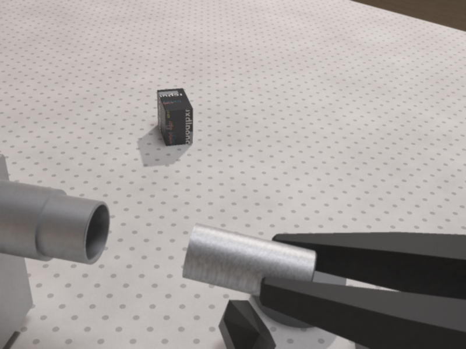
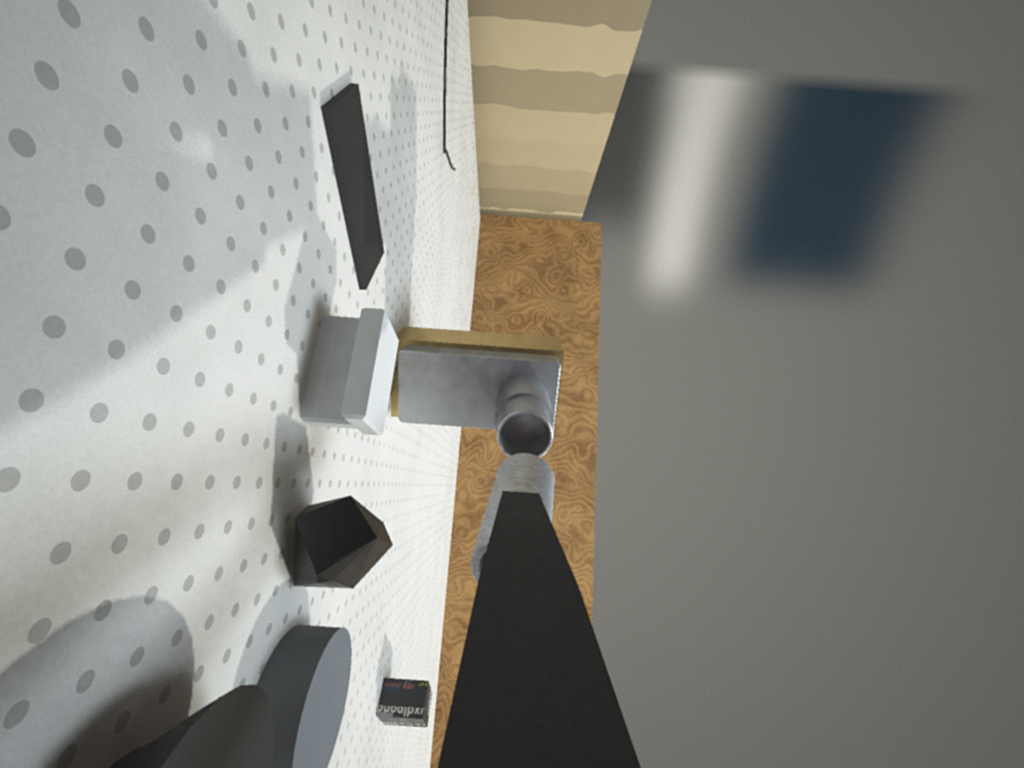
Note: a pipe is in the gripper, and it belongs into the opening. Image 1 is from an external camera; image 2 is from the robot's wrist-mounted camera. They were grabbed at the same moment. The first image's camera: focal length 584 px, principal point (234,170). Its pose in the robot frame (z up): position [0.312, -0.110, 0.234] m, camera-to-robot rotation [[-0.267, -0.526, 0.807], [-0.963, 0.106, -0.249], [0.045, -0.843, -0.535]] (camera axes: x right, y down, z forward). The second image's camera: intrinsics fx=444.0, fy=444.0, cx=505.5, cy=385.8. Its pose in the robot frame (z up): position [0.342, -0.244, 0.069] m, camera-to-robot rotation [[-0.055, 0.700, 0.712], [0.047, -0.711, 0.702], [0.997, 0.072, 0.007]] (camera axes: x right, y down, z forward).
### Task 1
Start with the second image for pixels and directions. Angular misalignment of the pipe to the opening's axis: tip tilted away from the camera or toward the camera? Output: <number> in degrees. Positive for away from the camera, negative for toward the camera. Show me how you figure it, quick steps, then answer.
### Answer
If it were straight, the pipe would be seen about 30° from end-on
It's seen about 32° from end-on
Its back end leans 32 - 30 = 2° away from the camera, so its tip points toward the camera
Final answer: -2
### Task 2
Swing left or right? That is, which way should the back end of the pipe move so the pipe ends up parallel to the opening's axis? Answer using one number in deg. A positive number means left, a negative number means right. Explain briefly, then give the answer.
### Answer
Tip at (525,479)
10 mm back along its center line: (522,493)
If it were straight, that would be at (525,492)
The difference has a component of 3.3 px left
At about 2.71 px/mm, that's 3.3 / 2.71 = 1.2 mm
Its back end leans asin(1.2 / 10) = 7° that way, so its tip points right
Final answer: -7
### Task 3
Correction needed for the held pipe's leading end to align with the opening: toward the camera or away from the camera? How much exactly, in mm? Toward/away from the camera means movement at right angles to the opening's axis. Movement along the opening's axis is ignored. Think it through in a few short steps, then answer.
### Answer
The second image: tip at (525,479), opening at (524,436)
The first image: tip at (189,250), opening at (97,232)
Let g be the gap along the axis, d the offset away from the second image's camera, and s the offset to the right in the second image
s ≈ -0.9 mm
In the second image it looks 16.4 mm out along the axis: 0.41 g + 0.91 d = 16.4
In the first image it looks 37.0 mm out along the axis: 0.94 g + 0.23 d - 0.27 s = 37.0
Solving: g = 39.0 mm, d = 0.5 mm
Final answer: Toward, 0.5 mm
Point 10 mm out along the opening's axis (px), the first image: (120,237)
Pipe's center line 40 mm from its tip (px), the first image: (286,273)
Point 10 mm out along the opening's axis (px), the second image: (525,445)
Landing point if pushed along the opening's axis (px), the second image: (523,437)
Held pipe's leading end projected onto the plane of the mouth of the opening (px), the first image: (98,233)
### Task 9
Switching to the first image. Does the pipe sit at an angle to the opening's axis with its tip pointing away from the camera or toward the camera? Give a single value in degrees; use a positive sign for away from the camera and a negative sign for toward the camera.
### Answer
-6
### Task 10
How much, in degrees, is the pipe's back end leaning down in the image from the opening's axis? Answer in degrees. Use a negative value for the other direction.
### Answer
4
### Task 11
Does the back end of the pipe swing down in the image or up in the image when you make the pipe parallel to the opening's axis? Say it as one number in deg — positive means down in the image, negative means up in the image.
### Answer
-4
